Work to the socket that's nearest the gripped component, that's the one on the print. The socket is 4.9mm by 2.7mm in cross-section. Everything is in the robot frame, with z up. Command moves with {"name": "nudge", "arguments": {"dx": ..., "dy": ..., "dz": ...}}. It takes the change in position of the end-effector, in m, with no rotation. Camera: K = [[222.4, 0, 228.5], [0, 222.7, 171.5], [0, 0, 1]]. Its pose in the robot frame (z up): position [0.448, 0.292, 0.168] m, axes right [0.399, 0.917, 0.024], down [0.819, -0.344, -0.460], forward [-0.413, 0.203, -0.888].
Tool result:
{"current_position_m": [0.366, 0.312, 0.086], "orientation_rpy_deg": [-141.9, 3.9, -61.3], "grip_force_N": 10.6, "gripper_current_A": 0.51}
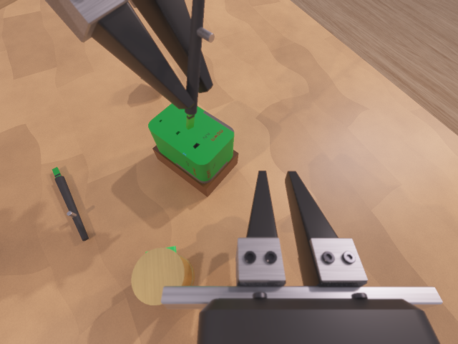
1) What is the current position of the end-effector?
[0.366, 0.312, 0.086]
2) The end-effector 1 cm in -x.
{"name": "nudge", "arguments": {"dx": -0.010, "dy": 0.000, "dz": 0.000}}
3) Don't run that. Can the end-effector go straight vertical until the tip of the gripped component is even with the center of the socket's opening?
{"name": "nudge", "arguments": {"dx": 0.000, "dy": 0.000, "dz": -0.024}}
